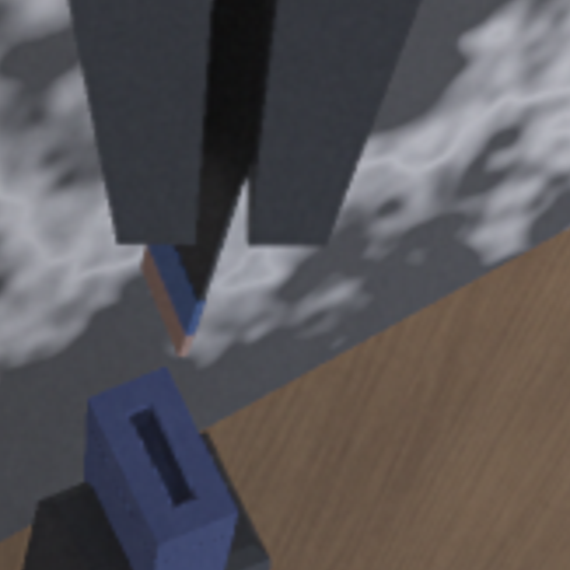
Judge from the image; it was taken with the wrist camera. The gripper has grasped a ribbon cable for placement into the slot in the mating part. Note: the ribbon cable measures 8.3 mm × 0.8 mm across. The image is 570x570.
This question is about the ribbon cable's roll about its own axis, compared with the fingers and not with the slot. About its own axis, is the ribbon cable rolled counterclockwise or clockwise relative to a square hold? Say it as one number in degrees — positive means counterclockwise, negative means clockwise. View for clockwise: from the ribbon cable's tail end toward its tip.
22
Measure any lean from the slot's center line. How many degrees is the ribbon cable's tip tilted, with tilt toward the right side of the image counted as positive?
-5°
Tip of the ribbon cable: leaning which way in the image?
Left
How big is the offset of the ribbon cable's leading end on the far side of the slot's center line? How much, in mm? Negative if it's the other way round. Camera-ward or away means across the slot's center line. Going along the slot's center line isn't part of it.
1.8
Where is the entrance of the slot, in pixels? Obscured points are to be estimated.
(162, 454)
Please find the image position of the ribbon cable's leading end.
(163, 310)
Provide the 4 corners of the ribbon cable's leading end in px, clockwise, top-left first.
(140, 266), (149, 263), (187, 355), (178, 358)
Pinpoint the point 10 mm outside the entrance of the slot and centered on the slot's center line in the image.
(168, 410)
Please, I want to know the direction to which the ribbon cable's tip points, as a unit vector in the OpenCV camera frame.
[-0.13, 0.21, 0.97]
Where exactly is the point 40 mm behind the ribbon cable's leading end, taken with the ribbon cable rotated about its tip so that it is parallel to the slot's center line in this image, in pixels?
(197, 19)
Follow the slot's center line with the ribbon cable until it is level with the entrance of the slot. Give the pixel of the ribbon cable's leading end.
(149, 434)
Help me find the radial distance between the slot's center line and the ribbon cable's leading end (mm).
2.3 mm
